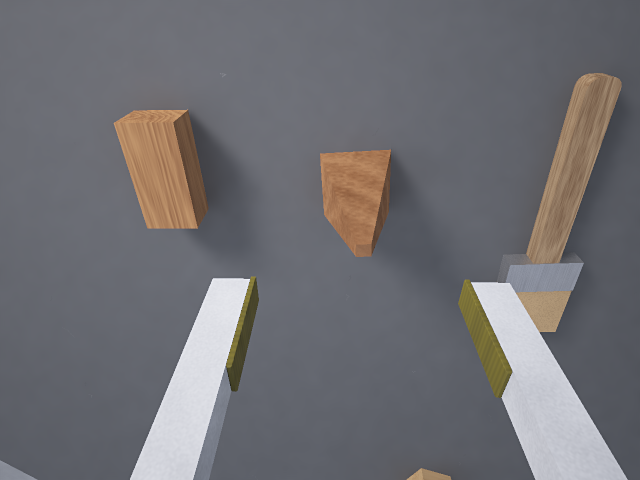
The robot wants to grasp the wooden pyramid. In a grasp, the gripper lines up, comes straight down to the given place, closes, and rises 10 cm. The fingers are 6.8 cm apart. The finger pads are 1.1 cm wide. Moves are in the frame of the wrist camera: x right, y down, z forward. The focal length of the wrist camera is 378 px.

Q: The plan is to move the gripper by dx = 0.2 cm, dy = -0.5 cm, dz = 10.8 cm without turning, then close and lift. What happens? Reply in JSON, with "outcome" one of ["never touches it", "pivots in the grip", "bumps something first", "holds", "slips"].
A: {"outcome": "never touches it"}
